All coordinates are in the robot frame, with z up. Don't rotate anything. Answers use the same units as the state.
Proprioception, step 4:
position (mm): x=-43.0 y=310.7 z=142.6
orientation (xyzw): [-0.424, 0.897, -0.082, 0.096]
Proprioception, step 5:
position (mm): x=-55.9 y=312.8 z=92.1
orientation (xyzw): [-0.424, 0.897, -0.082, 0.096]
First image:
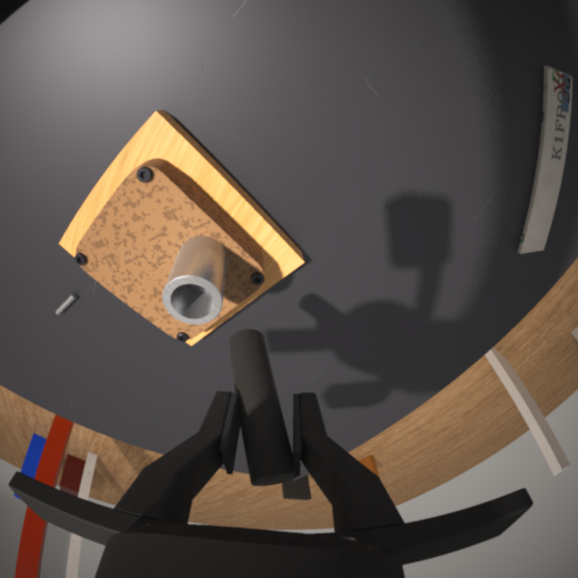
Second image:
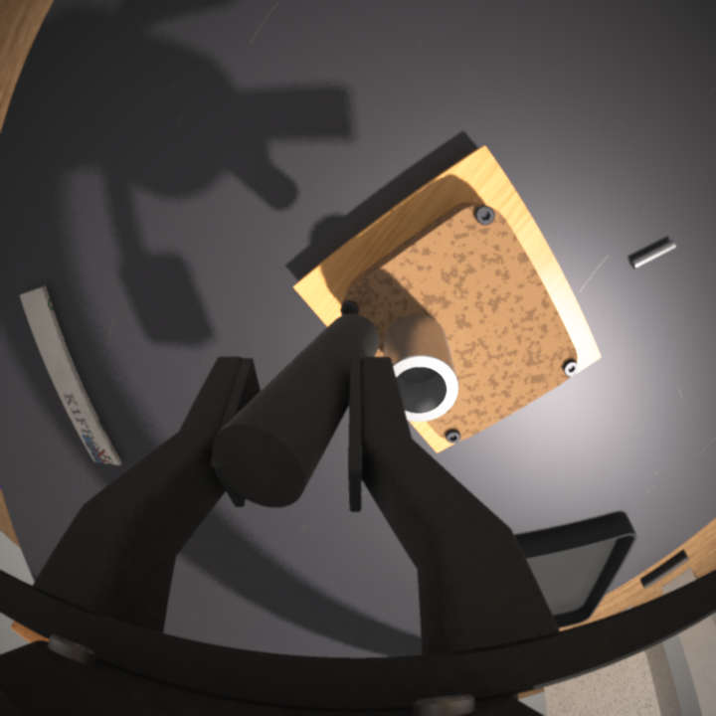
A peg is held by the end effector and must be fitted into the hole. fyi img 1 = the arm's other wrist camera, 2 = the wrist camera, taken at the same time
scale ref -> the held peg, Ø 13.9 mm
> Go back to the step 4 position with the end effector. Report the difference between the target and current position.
x=12.9 y=-2.1 z=50.5
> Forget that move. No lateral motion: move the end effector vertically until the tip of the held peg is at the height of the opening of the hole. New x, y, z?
x=-55.9 y=312.8 z=87.8
